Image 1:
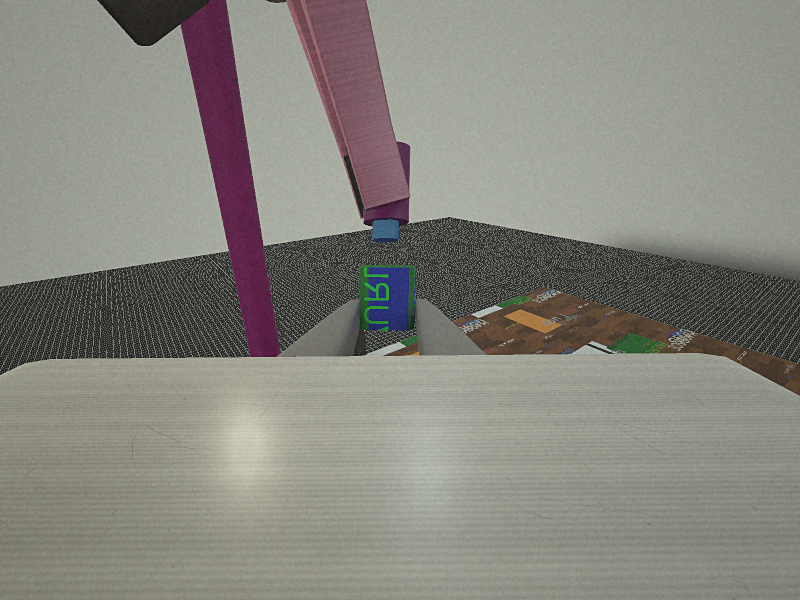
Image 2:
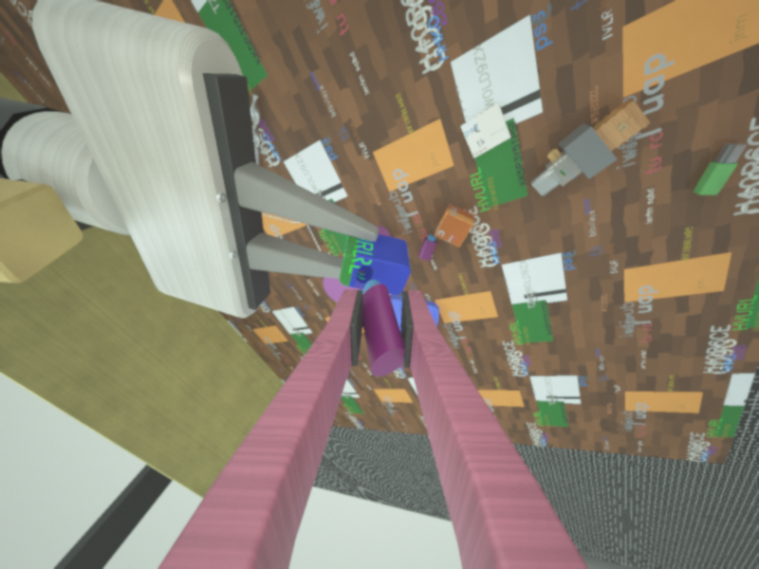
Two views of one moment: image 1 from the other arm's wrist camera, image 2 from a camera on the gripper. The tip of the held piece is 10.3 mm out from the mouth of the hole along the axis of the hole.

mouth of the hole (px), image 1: (388, 265)
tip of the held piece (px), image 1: (385, 240)
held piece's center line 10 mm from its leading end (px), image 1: (386, 216)
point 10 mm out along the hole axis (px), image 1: (388, 240)
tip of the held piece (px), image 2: (370, 287)
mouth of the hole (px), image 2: (364, 274)
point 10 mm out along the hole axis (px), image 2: (363, 288)
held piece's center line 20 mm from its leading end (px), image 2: (378, 321)
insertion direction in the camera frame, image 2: [0.01, -0.66, 0.75]
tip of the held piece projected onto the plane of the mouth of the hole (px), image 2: (371, 273)
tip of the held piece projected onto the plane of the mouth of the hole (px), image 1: (385, 265)

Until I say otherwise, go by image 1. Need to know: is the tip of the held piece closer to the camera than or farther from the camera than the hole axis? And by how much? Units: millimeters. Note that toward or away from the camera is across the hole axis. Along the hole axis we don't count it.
3 mm farther

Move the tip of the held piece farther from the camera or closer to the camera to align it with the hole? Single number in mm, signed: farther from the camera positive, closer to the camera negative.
-3

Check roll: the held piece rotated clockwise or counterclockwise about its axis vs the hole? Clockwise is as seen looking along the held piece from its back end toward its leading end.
clockwise

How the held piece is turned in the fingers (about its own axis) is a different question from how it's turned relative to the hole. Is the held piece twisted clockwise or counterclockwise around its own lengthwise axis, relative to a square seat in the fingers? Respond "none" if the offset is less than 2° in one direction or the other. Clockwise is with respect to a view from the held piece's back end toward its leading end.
clockwise

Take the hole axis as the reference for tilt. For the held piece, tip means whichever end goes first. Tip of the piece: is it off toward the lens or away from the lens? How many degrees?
Toward the lens, 11.8°

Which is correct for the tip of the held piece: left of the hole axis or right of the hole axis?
left
